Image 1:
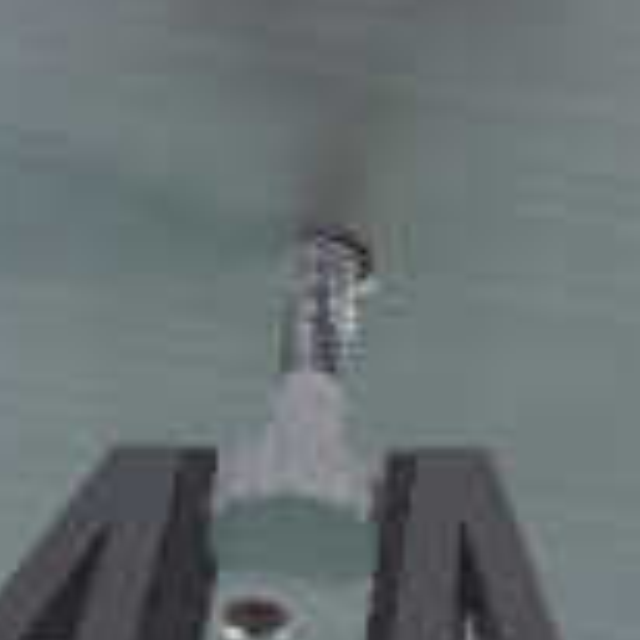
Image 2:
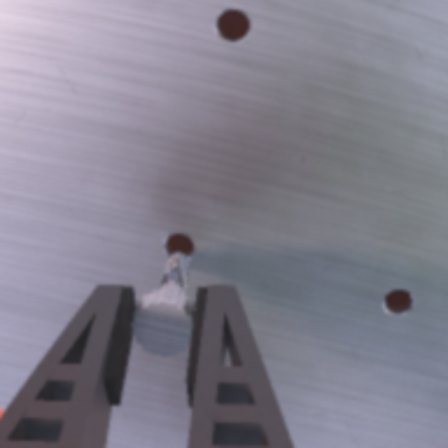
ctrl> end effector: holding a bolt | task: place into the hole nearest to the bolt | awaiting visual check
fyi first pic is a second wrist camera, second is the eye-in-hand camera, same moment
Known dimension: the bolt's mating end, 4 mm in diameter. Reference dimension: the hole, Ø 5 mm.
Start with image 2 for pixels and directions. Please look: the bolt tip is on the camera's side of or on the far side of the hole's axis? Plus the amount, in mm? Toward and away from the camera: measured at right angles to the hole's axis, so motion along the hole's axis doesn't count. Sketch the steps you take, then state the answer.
Image 2: tip at (179, 263), hole at (179, 247)
Image 1: tip at (325, 261), hole at (331, 266)
Let g be the gap along the axis, d the offset away from image 2's camera, and s the offset to the right in image 2
s ≈ 0.7 mm
In image 2 it looks 2.5 mm out along the axis: 0.49 g + 0.87 d = 2.5
In image 1 it looks -0.2 mm out along the axis: 0.72 g - 0.68 d - 0.11 s = -0.2
Solving: g = 1.7 mm, d = 1.9 mm
Answer: far side, 1.9 mm
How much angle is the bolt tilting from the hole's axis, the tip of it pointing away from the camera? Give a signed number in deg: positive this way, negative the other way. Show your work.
If it were straight, the bolt would be seen about 30° from end-on
It's seen about 29° from end-on
Its back end leans 30 - 29 = 1° towards the camera, so its tip points away from the camera
Answer: 1
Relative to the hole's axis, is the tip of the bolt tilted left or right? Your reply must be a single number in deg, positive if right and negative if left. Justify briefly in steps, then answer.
Tip at (179, 263)
20 mm back along its center line: (163, 328)
If it were straight, that would be at (160, 329)
The difference has a component of 3.1 px right
At about 6.82 px/mm, that's 3.1 / 6.82 = 0.5 mm
Its back end leans asin(0.5 / 20) = 1° that way, so its tip points left
Answer: -1
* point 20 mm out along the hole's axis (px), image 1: (312, 534)
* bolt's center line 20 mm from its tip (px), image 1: (294, 538)
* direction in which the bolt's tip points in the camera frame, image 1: [0.02, -0.86, 0.51]
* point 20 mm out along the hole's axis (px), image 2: (160, 311)
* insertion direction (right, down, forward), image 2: [0.05, -0.62, 0.78]
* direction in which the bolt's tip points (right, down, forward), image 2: [0.02, -0.61, 0.79]
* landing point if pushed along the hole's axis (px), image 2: (180, 258)
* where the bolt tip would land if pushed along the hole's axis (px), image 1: (326, 241)
